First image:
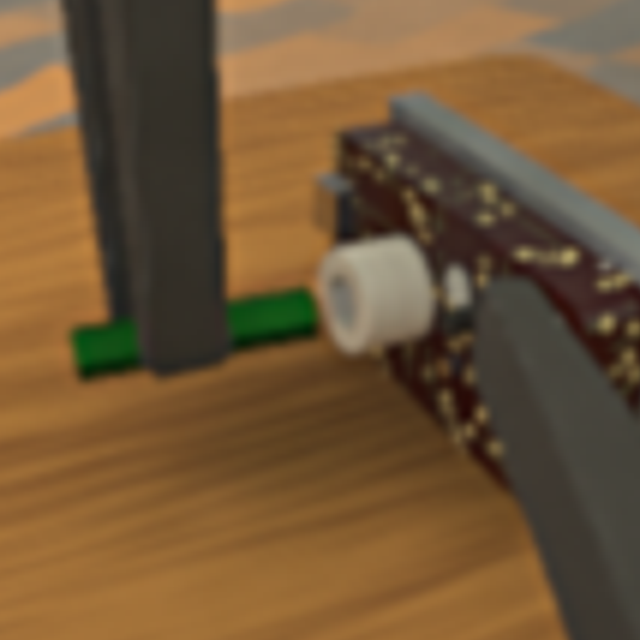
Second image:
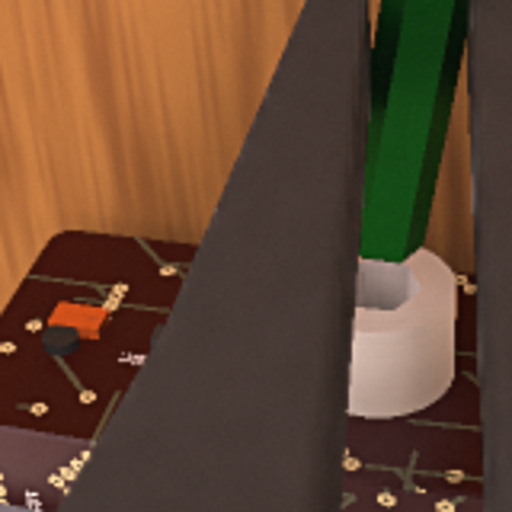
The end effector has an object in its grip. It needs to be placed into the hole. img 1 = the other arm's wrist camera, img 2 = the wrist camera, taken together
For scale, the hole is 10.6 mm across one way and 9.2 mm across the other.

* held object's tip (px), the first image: (314, 311)
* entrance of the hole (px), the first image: (342, 301)
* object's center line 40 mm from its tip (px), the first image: (84, 353)
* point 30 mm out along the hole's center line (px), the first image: (180, 337)
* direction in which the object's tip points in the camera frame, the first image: [0.97, -0.17, 0.14]
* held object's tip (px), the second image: (381, 243)
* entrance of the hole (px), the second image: (377, 284)
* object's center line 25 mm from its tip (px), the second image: (417, 51)
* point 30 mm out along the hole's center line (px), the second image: (372, 57)
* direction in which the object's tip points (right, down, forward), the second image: [-0.17, 0.90, 0.41]
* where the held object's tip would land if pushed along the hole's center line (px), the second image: (381, 280)
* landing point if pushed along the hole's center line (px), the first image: (342, 305)
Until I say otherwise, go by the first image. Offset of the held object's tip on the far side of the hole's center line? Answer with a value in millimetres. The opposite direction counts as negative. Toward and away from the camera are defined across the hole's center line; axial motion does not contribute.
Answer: +0.7
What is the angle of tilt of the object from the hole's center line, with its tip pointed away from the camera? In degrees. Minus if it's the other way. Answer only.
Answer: -10.0
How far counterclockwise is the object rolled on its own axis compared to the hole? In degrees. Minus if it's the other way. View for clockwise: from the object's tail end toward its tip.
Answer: +9.5
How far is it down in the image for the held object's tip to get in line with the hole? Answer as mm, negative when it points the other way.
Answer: -0.6
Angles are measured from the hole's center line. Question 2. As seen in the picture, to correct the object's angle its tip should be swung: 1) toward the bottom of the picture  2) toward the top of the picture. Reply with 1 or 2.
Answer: 2
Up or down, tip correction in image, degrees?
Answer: Up 2.1°
